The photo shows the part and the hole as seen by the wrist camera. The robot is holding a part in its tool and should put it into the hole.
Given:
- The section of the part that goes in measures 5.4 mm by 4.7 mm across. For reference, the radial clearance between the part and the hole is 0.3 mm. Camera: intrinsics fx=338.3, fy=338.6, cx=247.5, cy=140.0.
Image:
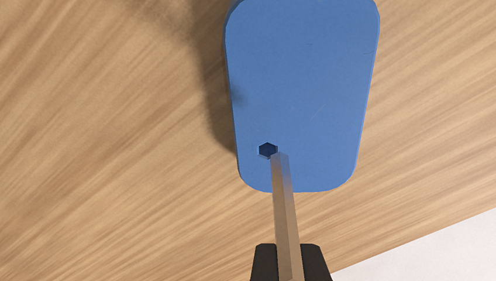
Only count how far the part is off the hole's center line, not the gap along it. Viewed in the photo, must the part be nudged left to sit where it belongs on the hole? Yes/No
Yes
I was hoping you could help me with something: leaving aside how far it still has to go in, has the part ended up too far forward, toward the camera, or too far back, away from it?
forward
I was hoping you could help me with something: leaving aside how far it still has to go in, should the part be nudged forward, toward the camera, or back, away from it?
back
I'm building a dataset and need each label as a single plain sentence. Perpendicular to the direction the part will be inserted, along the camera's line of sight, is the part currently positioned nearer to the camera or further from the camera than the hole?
It is positioned nearer to the camera.
